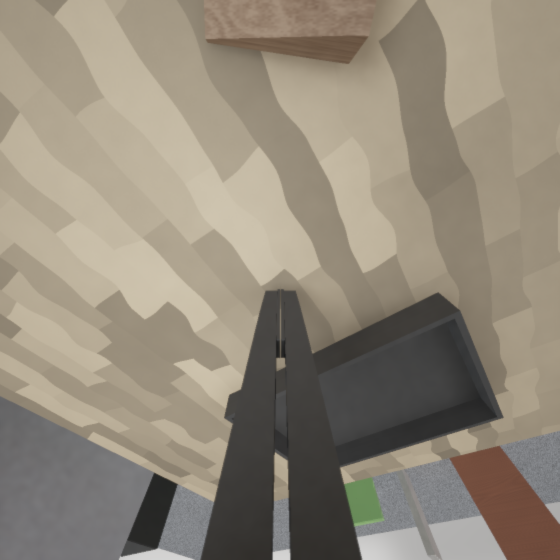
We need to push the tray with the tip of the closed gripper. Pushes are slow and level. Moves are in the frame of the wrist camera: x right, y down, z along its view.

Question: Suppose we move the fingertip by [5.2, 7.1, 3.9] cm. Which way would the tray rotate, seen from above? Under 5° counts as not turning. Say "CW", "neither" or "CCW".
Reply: neither
